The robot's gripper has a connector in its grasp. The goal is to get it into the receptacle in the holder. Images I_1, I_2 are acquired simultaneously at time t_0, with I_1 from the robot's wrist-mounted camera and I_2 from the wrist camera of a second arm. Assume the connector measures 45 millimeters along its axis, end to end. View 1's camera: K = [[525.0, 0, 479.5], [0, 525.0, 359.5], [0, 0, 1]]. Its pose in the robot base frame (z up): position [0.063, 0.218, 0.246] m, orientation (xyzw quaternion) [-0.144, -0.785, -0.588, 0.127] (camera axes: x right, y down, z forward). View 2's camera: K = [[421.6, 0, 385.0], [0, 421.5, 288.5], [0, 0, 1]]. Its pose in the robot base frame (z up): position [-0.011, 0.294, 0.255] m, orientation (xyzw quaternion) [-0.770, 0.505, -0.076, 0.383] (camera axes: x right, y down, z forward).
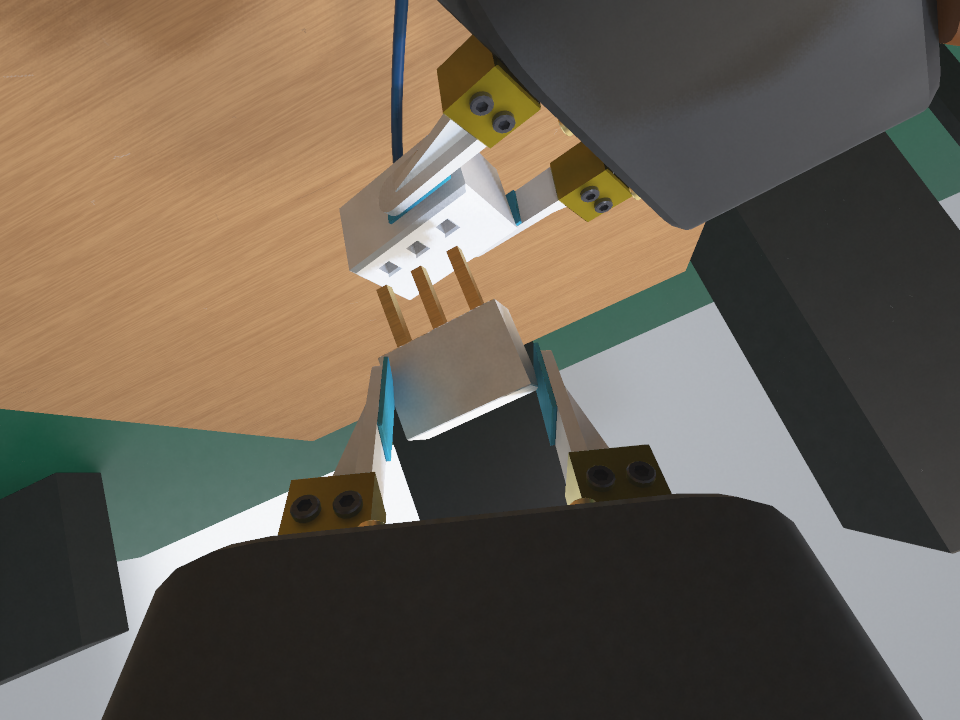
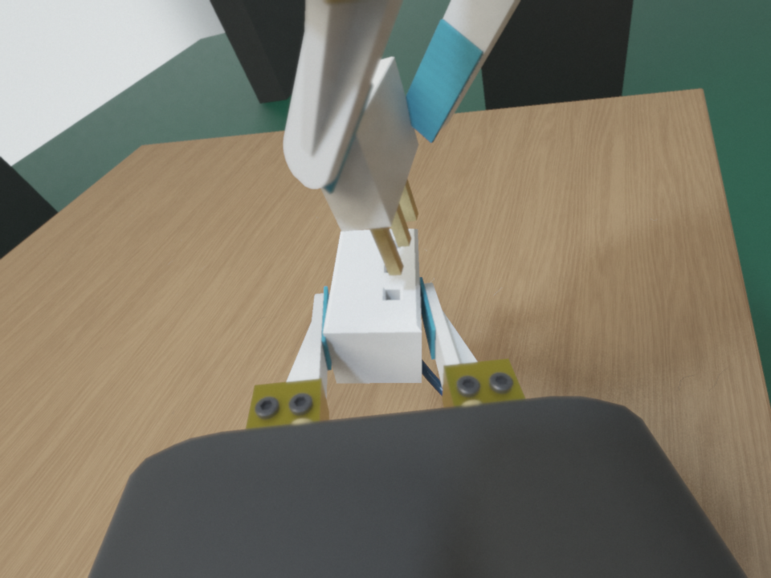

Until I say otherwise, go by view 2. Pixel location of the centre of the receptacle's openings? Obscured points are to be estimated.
(393, 266)

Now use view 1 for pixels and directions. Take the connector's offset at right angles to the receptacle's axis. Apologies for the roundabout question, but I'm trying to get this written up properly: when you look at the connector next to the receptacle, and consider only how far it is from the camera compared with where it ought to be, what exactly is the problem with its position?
It's too close to the camera

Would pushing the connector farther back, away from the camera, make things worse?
No

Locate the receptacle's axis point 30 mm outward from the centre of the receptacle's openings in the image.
(436, 331)

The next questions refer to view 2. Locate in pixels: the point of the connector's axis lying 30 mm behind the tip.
(372, 153)

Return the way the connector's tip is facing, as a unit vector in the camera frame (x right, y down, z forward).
[0.31, 0.68, 0.67]

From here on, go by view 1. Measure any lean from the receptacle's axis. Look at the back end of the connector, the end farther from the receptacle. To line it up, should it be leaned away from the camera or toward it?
Toward it

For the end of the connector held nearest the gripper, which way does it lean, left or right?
right

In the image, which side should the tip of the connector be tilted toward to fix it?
Right

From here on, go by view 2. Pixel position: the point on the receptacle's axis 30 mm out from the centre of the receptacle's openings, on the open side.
(387, 184)

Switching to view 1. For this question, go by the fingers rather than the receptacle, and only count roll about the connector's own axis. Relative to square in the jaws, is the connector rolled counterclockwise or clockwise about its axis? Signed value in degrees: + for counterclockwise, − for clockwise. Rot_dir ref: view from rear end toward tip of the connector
21

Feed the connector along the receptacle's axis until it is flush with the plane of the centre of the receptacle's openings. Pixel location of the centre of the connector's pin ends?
(411, 241)

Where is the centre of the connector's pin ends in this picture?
(418, 269)

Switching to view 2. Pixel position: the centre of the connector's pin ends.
(404, 242)

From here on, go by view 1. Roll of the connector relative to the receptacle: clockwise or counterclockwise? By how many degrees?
clockwise, 12°

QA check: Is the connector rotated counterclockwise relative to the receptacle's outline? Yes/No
No

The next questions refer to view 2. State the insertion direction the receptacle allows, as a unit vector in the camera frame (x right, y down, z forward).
[0.06, 0.70, 0.71]

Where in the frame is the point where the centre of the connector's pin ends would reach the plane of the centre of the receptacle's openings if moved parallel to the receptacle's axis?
(405, 269)

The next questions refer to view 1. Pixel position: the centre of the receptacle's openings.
(416, 249)

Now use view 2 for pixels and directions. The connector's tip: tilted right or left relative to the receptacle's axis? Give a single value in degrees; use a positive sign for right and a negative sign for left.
14

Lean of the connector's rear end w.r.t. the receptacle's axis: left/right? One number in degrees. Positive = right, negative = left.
-14
